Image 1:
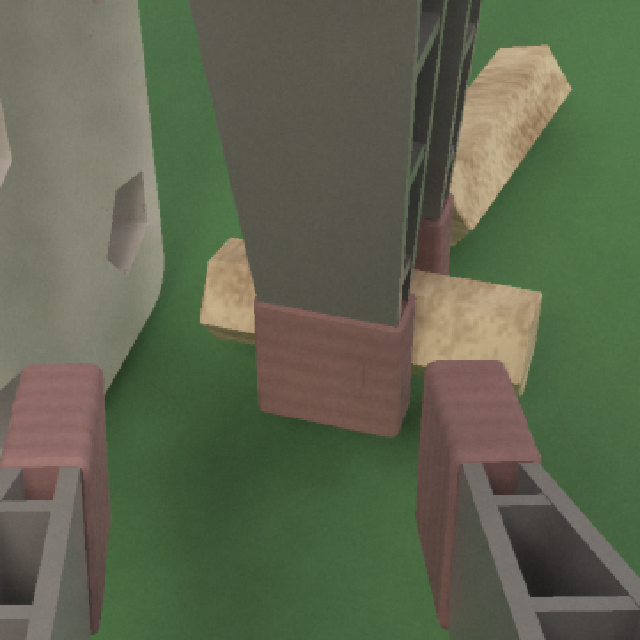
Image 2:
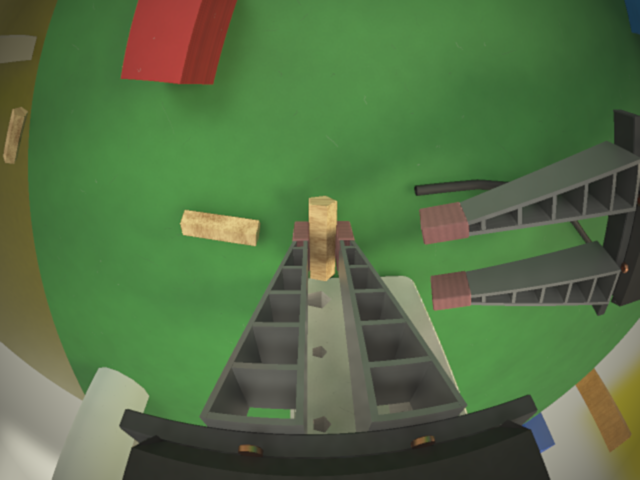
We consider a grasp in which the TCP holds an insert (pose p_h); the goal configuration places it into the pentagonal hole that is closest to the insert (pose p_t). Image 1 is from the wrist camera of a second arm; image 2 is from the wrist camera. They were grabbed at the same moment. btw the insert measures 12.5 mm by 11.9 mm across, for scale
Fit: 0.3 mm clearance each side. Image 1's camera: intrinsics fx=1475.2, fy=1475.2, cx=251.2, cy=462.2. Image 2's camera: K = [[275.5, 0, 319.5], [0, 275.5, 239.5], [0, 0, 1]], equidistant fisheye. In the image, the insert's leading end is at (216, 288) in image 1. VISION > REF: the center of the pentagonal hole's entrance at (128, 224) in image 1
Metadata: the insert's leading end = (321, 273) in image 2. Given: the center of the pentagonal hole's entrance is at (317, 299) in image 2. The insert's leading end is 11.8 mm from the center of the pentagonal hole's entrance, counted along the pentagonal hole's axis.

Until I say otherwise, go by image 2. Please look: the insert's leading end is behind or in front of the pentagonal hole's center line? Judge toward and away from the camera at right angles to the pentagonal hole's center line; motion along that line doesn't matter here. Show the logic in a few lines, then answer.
Image 2: tip at (321, 273), pentagonal hole at (317, 299)
Image 1: tip at (216, 288), pentagonal hole at (128, 224)
Let g be the gap along the axis, d the offset away from image 2's camera, and s the offset to the right in image 2
s ≈ 1.7 mm
In image 2 it looks 12.7 mm out along the axis: 0.74 g + 0.68 d - 0.01 s = 12.7
In image 1 it looks 5.8 mm across the axis (down is positive): 0.78 d + 0.62 s = 5.8
Solving: g = 11.6 mm, d = 6.1 mm
=> behind
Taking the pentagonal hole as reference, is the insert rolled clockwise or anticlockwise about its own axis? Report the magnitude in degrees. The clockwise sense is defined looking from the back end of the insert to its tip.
0 degrees
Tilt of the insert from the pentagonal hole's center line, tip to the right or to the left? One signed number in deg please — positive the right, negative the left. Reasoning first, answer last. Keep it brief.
Tip at (321, 273)
30 mm back along its center line: (321, 219)
If it were straight, that would be at (321, 219)
The difference has a component of 0.0 px to the right
At about 2.28 px/mm, that's 0.0 / 2.28 = 0.0 mm
Its back end leans asin(0.0 / 30) = 0° that way
=> 0
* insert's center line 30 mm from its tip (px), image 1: (458, 333)
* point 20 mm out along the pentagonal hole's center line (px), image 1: (284, 252)
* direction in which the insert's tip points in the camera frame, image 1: [-0.95, -0.20, 0.24]
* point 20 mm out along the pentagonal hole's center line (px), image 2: (317, 267)
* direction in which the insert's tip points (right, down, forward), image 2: [0.00, 0.86, 0.50]
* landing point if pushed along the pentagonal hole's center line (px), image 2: (321, 291)
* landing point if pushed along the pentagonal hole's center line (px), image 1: (127, 271)
